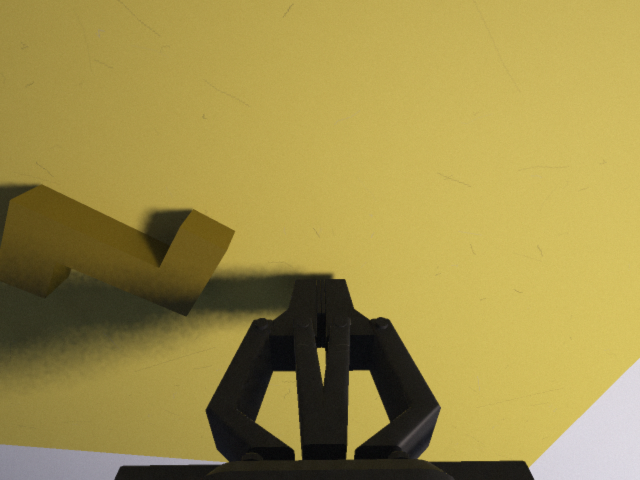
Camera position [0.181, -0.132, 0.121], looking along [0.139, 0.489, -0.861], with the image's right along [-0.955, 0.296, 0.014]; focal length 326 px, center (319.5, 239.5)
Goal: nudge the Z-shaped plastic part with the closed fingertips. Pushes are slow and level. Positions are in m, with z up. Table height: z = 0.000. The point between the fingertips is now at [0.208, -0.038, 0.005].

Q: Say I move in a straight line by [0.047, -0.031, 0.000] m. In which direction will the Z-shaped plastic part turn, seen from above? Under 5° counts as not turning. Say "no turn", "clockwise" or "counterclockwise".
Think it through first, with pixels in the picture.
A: The push goes from [320, 296] to [195, 268].
In the picture, it goes mostly left.
The center of mass is at [118, 254]. Projected to the push's height, it's at [121, 250].
The push's line passes through the center of mass.
Pushing left, through the center of mass, slides it with almost no turn.
Answer: no turn

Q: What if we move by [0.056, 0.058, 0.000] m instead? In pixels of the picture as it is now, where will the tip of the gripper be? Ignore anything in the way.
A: [256, 394]
